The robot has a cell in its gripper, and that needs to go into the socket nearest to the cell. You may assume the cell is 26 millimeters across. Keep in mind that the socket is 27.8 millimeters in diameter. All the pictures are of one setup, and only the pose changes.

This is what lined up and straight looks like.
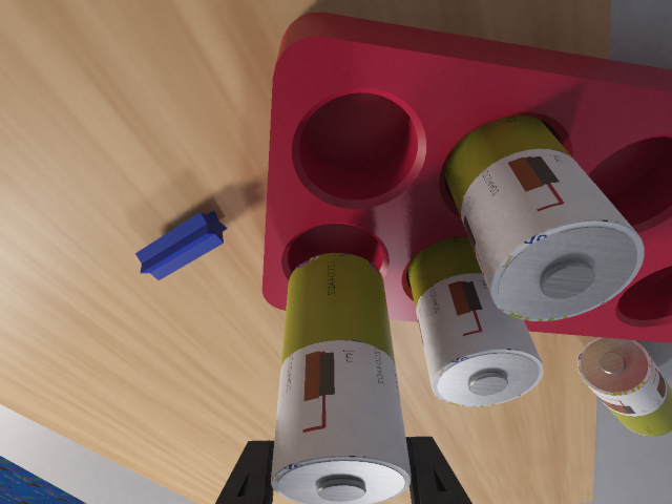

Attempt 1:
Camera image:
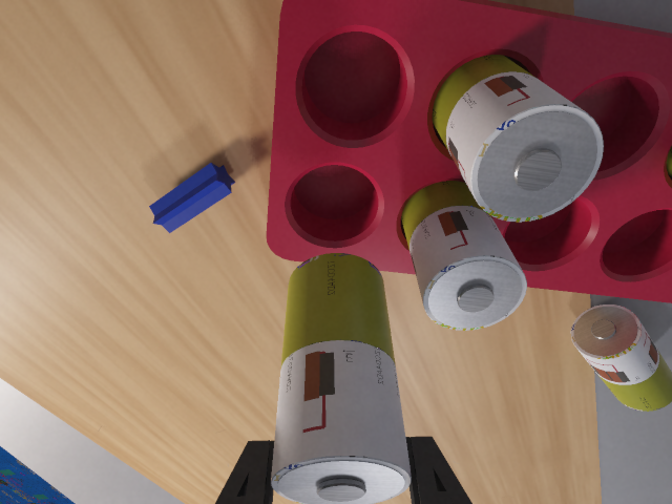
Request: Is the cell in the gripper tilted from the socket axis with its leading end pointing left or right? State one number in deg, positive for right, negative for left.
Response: 0
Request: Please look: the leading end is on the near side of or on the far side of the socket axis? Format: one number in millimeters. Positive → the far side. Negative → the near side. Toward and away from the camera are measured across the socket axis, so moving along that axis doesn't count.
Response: 8.6
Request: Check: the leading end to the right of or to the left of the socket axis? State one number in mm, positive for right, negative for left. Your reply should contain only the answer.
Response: 0.1
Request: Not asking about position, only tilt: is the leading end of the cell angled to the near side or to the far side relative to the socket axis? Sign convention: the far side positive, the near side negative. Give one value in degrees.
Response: -5
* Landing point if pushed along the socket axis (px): (335, 231)

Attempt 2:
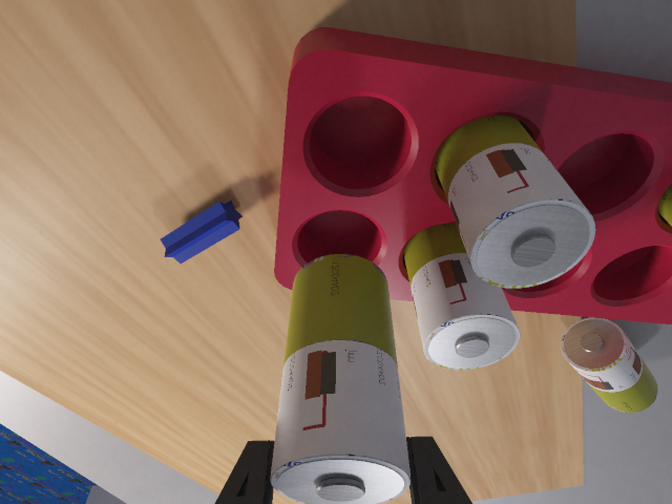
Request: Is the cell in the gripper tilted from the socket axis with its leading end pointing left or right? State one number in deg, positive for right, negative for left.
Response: 2
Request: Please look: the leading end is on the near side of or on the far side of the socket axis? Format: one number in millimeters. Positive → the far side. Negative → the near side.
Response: -6.2
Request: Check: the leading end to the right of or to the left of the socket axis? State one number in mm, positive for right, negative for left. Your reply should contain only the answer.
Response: -0.2
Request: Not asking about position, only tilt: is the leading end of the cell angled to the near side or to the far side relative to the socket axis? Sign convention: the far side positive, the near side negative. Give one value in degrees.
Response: 1
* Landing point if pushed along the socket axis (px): (338, 232)

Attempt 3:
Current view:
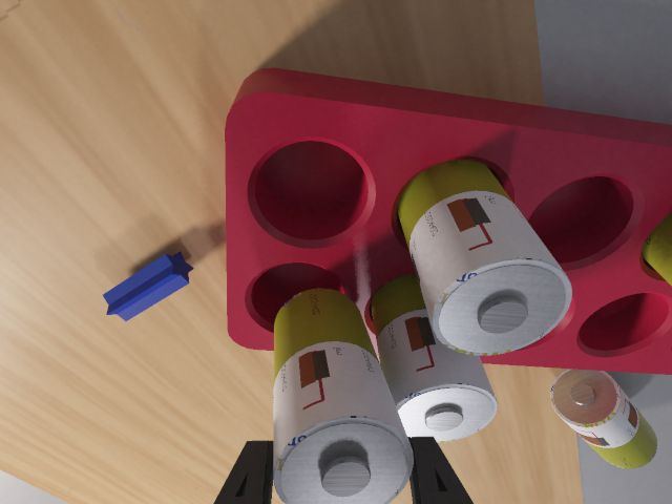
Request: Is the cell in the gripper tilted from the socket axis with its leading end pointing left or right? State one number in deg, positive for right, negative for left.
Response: -5
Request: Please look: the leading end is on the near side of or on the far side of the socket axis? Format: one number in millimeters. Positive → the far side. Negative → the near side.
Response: 5.0
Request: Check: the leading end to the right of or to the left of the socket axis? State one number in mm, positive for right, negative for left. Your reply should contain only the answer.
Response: 6.1
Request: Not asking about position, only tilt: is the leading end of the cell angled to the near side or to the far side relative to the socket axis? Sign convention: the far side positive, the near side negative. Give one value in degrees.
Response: 16
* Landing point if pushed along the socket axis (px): (318, 314)

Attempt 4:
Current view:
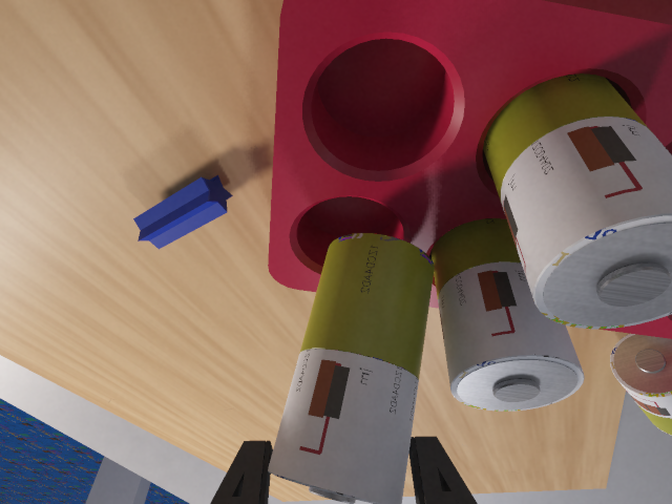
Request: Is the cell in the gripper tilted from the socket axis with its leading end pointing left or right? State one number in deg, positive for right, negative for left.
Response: 11
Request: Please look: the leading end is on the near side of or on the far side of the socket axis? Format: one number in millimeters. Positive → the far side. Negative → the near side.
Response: -0.5
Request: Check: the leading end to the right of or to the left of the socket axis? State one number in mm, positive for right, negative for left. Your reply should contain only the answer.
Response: 7.6
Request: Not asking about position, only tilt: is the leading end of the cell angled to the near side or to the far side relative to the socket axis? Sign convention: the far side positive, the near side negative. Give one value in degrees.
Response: -15
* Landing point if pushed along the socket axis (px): (379, 241)

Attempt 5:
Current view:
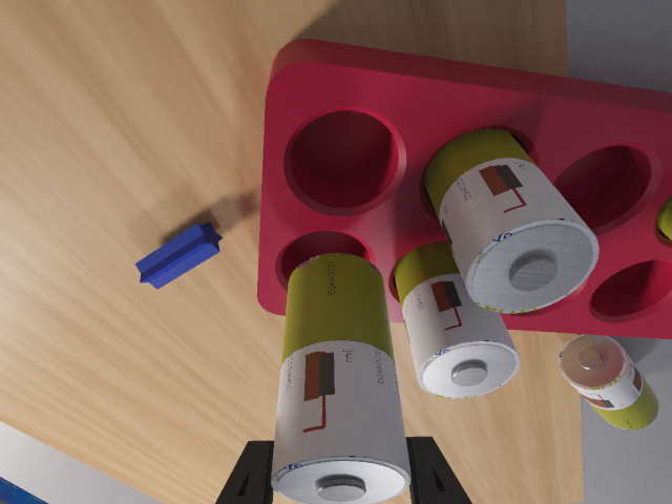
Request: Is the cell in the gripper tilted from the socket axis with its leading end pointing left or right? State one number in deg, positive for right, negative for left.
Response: 2
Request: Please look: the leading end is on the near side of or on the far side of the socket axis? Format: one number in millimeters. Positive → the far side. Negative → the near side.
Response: -6.1
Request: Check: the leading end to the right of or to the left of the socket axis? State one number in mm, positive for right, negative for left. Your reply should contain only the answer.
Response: 2.6
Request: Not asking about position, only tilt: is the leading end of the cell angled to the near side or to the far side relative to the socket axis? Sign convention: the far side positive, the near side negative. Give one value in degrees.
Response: -2
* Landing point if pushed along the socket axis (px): (333, 254)
